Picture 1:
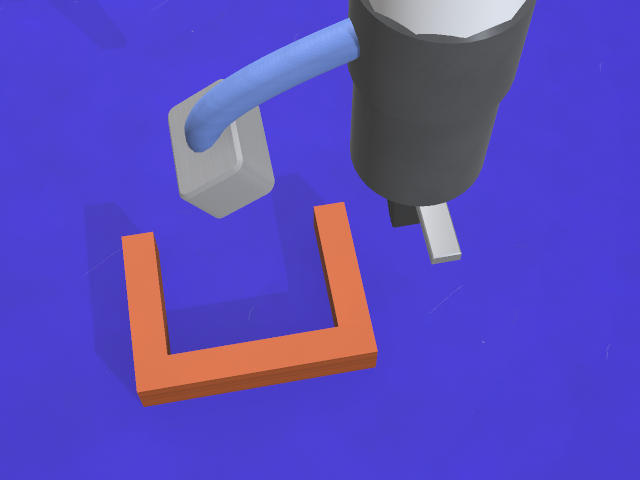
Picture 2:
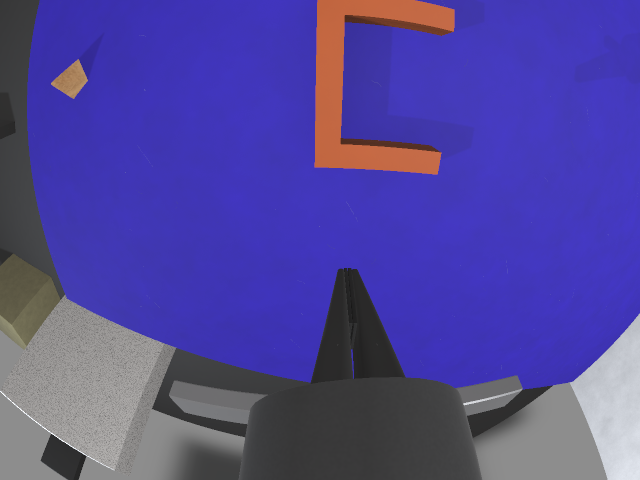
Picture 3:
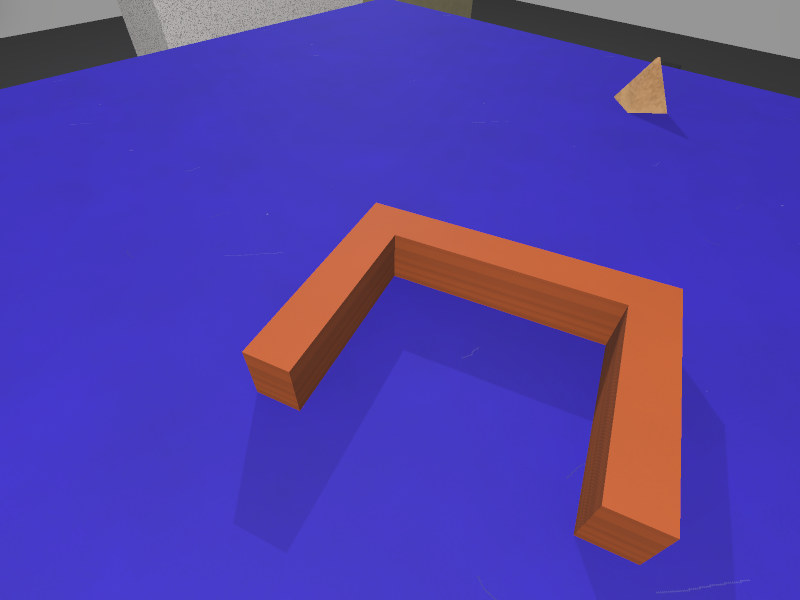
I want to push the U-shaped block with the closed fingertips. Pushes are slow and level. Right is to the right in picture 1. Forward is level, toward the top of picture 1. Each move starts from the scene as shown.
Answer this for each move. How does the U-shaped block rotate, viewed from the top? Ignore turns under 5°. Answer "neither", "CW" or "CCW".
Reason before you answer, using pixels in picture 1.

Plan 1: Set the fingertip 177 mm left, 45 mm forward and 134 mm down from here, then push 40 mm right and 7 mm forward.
Center of mass: [250, 321]
Path: [99, 263] to [166, 252]
Looking along the push, its line passes 57 mm left of the center of mass.
Pushing on the left turns it clockwise.
Answer: CW

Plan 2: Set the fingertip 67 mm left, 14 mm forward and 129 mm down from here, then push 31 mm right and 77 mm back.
Center of mass: [250, 321]
Path: [275, 306] to [328, 431]
Looking along the push, its line passes 17 mm left of the center of mass.
Pushing on the left turns it clockwise.
Answer: CW

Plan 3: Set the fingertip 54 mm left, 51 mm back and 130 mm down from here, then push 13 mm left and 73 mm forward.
Center of mass: [250, 321]
Path: [297, 409] to [276, 294]
Looking along the push, its line passes 18 mm right of the center of mass.
Pushing on the right turns it counterclockwise.
Answer: CCW
